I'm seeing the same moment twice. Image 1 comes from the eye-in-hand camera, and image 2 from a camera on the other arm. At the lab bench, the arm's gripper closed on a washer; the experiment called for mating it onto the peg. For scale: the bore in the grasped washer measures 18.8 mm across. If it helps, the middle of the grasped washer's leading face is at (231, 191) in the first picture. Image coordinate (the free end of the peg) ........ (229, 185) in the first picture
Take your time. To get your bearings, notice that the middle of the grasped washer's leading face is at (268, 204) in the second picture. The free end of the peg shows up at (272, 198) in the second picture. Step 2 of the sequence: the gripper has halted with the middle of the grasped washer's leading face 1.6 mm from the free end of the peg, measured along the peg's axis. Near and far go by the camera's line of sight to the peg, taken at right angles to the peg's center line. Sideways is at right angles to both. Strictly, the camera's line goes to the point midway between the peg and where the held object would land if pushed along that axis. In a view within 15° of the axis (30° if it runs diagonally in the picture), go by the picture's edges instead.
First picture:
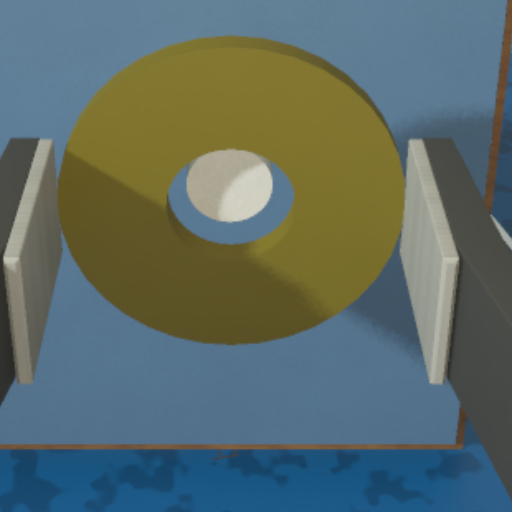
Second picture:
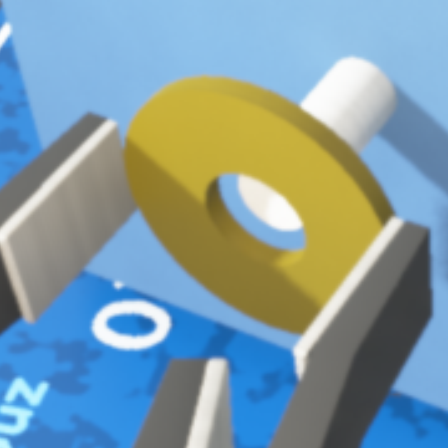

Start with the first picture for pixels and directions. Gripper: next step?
It's lined up and straight, so guide it straight on.
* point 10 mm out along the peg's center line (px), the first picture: (229, 221)
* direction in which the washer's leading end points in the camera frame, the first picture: [0.00, -0.45, 0.89]
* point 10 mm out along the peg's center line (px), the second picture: (239, 236)
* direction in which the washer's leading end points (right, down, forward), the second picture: [0.46, -0.66, 0.59]
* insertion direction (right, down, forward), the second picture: [0.46, -0.66, 0.59]
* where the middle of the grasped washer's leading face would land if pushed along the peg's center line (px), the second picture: (273, 198)
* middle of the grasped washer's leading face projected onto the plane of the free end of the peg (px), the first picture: (231, 185)
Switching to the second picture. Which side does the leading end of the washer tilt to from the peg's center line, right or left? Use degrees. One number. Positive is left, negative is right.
0.0
